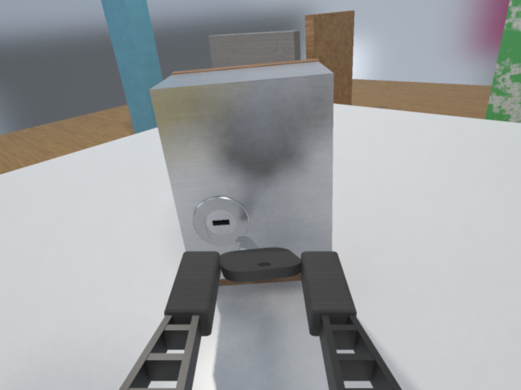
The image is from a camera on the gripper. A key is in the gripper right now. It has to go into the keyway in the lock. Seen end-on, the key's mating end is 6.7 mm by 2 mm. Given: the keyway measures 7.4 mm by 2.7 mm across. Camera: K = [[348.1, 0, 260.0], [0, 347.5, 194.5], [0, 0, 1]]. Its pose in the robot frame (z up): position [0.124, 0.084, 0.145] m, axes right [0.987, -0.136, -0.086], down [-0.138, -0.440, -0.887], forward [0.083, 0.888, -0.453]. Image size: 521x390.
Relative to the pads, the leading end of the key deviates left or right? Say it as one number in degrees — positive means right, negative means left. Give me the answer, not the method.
-13
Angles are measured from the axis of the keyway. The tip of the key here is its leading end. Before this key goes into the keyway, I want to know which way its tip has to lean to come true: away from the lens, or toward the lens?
Toward the lens
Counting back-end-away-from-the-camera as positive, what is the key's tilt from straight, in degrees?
-24 degrees
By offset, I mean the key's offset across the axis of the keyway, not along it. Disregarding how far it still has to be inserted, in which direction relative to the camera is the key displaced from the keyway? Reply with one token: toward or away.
away
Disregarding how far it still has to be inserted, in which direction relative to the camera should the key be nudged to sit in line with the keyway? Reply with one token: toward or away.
toward
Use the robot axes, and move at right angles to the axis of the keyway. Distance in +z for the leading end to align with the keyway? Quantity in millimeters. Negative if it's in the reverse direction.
3.7
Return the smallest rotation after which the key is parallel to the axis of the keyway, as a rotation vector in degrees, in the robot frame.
[20, -3, -15]
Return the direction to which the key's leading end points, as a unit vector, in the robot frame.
[-0.13, 0.93, -0.34]
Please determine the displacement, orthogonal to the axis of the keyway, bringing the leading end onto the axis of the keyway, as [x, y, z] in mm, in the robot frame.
[-8.0, 1.1, 3.7]
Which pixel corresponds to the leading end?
(239, 238)
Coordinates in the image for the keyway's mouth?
(221, 222)
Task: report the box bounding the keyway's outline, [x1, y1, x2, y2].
[212, 219, 230, 225]
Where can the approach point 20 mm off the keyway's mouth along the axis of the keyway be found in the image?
(215, 250)
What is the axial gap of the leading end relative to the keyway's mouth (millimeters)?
7.8
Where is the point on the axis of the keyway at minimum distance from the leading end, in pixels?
(219, 232)
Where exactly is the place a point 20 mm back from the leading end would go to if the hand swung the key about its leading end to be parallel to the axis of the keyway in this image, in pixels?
(236, 269)
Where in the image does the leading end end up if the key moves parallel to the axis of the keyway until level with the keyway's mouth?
(240, 228)
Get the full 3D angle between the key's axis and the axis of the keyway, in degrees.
25
